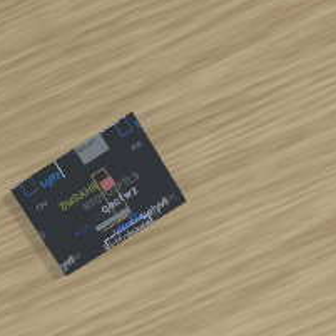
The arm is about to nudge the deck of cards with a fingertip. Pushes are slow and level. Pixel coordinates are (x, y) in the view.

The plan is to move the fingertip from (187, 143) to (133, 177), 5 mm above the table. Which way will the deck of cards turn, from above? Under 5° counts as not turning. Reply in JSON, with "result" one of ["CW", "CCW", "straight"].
{"result": "straight"}
